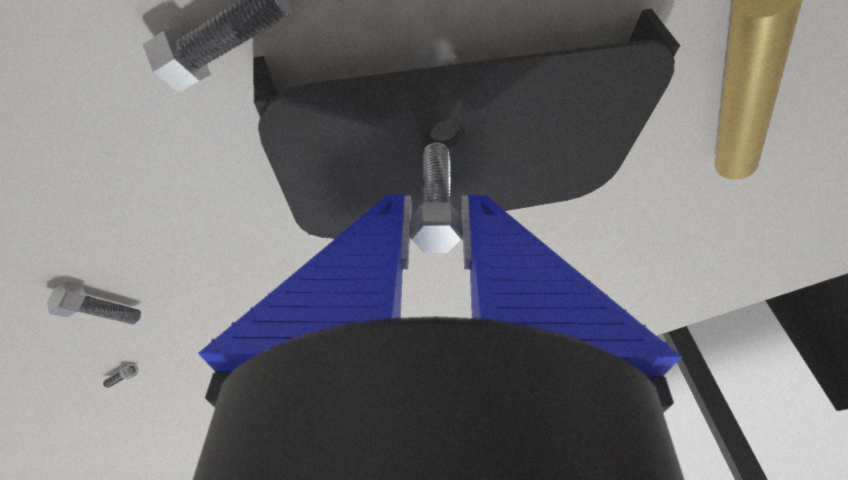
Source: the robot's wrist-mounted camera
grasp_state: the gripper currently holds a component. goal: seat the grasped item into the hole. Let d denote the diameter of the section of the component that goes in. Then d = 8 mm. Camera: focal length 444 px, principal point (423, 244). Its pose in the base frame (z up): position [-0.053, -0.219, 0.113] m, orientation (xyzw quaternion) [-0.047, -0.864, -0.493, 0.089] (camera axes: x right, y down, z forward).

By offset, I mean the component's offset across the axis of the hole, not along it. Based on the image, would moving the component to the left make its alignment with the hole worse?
Yes
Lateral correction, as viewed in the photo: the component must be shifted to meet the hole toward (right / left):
Right
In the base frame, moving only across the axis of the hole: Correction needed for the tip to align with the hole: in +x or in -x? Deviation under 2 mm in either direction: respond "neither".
-x
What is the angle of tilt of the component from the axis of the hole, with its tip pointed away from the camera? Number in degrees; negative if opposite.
+11.6
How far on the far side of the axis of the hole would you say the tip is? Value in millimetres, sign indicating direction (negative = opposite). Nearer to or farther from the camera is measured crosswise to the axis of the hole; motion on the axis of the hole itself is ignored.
+5.0
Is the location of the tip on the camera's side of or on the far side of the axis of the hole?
Far side
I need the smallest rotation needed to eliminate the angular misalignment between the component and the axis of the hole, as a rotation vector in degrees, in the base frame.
[-9, -13, 0]
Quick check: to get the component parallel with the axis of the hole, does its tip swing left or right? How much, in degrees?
Left, 10.1 degrees
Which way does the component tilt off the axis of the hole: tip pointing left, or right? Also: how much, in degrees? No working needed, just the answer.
Right, 10.1 degrees
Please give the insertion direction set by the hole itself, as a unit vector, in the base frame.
[0.00, 0.00, -1.00]
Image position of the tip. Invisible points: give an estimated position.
(436, 152)
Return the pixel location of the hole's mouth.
(445, 134)
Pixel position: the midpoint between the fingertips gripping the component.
(436, 200)
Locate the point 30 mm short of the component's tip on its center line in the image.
(436, 223)
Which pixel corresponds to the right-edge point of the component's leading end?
(448, 149)
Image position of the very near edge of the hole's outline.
(443, 124)
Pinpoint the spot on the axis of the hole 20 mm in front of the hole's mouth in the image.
(462, 186)
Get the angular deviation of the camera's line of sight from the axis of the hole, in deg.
47.5 degrees
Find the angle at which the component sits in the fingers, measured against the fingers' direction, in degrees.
0.0 degrees
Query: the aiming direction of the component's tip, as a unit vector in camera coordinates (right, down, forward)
[0.02, -0.77, 0.63]
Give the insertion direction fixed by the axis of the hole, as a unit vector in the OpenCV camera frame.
[-0.20, -0.84, 0.50]
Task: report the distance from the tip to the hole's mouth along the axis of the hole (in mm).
1.1 mm
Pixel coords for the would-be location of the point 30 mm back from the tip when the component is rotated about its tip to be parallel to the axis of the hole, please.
(459, 232)
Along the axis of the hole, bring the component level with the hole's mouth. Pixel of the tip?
(435, 149)
